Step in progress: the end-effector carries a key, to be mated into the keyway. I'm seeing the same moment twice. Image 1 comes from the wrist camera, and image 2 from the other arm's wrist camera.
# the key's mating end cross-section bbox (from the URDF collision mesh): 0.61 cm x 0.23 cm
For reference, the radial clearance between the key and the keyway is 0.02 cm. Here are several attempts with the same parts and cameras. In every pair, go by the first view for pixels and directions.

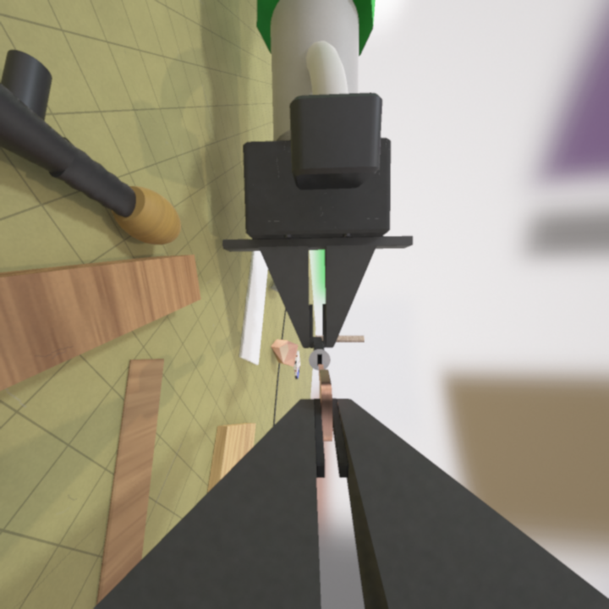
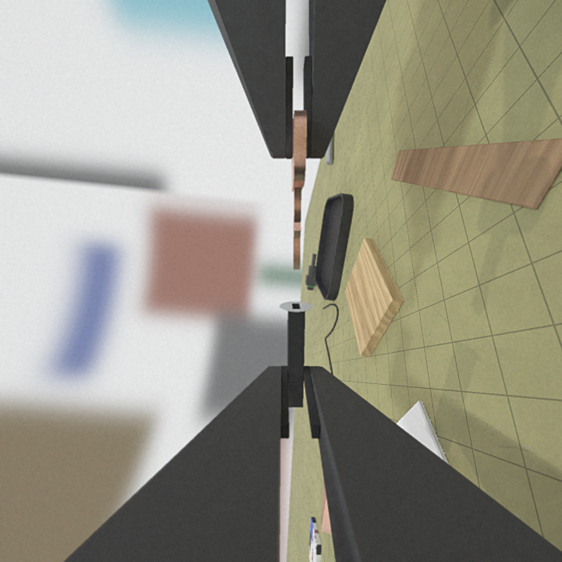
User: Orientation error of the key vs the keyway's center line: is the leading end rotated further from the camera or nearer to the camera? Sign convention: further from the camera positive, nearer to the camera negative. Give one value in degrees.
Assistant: 0

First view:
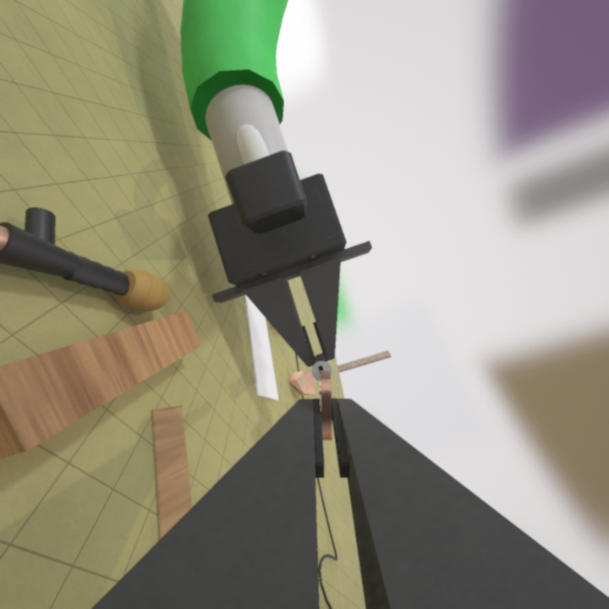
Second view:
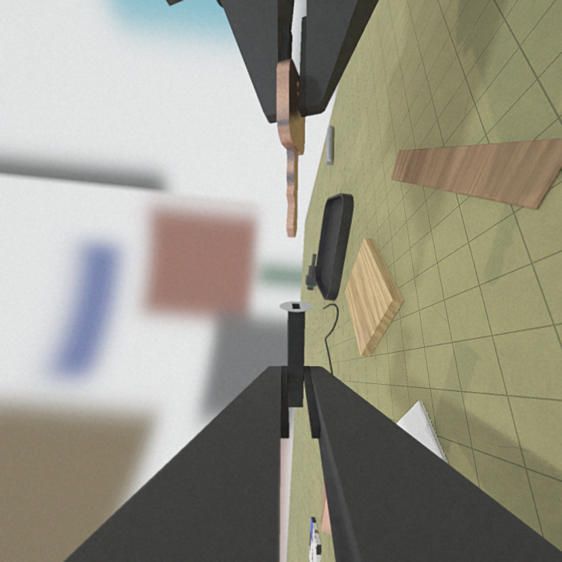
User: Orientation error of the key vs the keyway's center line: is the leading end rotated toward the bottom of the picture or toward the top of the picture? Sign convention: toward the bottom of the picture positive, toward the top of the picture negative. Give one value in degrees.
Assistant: 0
